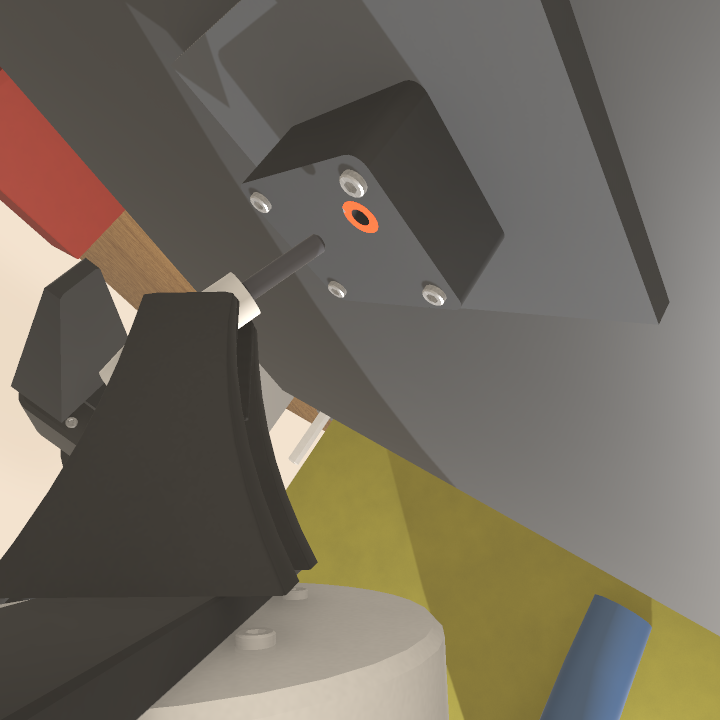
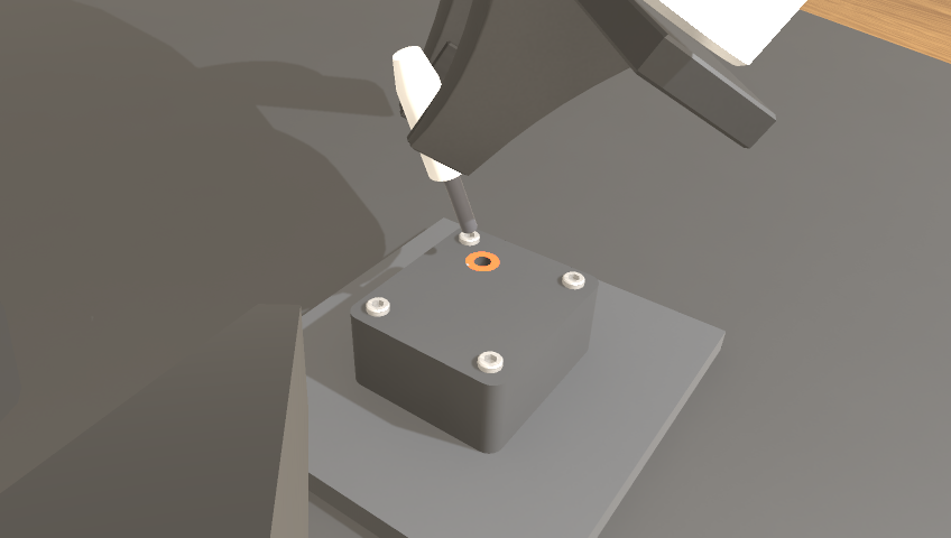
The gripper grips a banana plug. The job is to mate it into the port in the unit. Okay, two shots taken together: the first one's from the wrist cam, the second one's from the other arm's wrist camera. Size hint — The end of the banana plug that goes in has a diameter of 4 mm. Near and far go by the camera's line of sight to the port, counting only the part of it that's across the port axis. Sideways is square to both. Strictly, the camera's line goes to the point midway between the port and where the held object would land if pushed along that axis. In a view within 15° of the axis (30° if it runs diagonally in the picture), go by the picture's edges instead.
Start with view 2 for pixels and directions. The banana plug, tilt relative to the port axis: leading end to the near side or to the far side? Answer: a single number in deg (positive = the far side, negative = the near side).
5

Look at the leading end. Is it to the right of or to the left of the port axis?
left

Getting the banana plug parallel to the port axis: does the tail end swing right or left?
right

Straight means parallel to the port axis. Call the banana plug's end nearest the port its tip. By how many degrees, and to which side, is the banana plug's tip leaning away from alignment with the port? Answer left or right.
18 degrees, right

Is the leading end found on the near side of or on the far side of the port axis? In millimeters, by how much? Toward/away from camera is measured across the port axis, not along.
0 mm
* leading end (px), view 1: (320, 241)
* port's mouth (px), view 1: (360, 217)
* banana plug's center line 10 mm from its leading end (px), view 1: (279, 269)
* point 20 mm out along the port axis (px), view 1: (303, 291)
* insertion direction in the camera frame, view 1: [0.54, -0.79, 0.29]
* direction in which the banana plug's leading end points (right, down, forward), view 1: [0.77, -0.60, 0.22]
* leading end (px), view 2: (470, 230)
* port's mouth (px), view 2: (482, 261)
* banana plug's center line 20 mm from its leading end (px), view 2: (445, 161)
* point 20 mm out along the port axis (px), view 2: (485, 191)
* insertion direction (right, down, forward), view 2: [-0.03, 0.81, 0.58]
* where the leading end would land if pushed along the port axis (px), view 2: (469, 261)
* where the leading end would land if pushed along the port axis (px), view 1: (346, 208)
